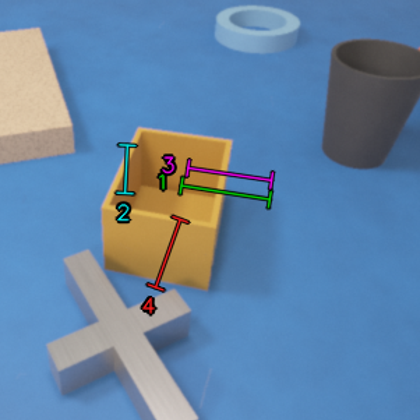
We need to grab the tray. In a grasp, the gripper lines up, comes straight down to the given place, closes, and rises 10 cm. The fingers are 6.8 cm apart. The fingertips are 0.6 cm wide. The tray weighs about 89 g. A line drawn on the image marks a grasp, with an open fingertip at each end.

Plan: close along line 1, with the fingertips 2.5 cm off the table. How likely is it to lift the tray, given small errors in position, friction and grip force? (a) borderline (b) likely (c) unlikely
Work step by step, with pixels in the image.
Open fingertips: (181, 185) and (269, 199)
Way in: clear.
The fingers overlap it by 3.4 cm from their tips.
Width at the pads: 0.3 cm
Once gripped, the pads press on it head-on.
Weight: about 89 g
Center of mass: (170, 208), 4.5 cm horizontally from the middle of where it's gripped
The pads can hold that.
Answer: b
